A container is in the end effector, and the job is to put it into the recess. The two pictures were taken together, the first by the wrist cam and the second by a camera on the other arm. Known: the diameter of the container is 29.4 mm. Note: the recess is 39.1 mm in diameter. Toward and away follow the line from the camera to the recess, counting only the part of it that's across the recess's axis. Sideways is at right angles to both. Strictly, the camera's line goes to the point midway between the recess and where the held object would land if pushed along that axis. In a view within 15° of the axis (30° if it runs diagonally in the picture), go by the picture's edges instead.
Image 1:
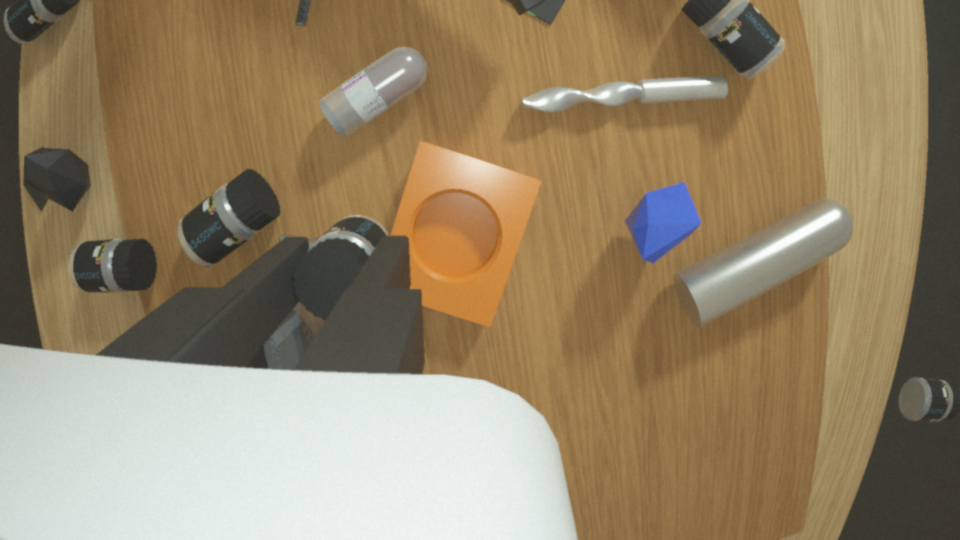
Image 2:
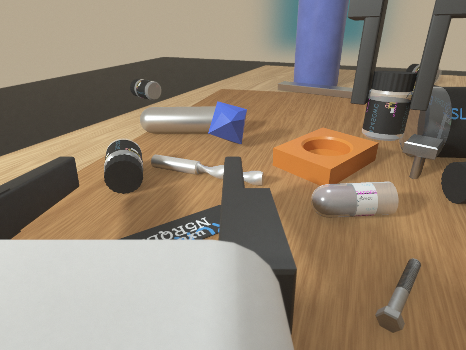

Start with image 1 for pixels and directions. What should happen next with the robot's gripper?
Tilt the container's rear end 6° toward the top of the picture, pivoting on its leading end. Move the container 40.4 mm right. Then push it straight in.
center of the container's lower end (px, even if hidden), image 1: (359, 247)
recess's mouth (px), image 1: (454, 236)
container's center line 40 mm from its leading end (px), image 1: (336, 278)
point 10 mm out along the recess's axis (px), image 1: (453, 240)
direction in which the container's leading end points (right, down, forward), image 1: [0.00, -0.32, 0.95]
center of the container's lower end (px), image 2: (381, 136)
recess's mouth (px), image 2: (326, 145)
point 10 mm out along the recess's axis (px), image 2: (328, 134)
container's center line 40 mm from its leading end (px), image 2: (392, 82)
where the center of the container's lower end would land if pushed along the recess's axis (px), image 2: (377, 152)
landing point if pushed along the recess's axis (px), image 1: (366, 241)
